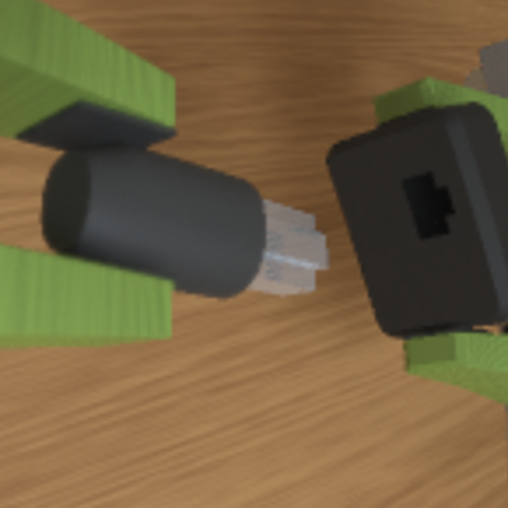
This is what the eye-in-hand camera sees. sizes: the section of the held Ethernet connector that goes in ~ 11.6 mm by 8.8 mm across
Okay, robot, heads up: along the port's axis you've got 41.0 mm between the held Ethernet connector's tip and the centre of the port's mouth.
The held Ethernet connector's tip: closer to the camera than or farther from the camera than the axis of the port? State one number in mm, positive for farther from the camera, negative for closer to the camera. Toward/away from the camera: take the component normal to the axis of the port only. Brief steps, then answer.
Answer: Leading end at x=299, y=256, port at x=425, y=206
Gap along the axis ≈ 41.0 mm
Pushed straight in, it lands at x=422, y=207
Its miss has a component of 3.6 px farther from the camera
Scale that way ≈ 4.45 px/mm
Offset = 3.6 / 4.45 = 0.8 mm
So: 0.8

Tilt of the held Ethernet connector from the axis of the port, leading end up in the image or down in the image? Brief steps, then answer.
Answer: Leading end at x=299, y=256
30 mm back along its center line: x=146, y=218
If it were straight, that would be at x=160, y=312
The difference has a component of 92.5 px up in the image
At about 7.84 px/mm, that's 92.5 / 7.84 = 11.8 mm
Its tail end leans asin(11.8 / 30) = 23° that way, so its leading end points down in the image
So: Down

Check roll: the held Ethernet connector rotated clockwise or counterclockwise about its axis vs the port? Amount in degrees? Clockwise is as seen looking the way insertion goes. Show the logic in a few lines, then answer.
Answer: Across its leading end, its midline runs from x=298, y=219 to x=299, y=293
Matched to the port, that would run from x=297, y=219 to x=301, y=293
So it's rolled about 4° clockwise
So: Clockwise, 4°
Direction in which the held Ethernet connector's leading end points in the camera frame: [0.79, 0.03, 0.61]
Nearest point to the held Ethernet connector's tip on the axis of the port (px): x=303, y=254
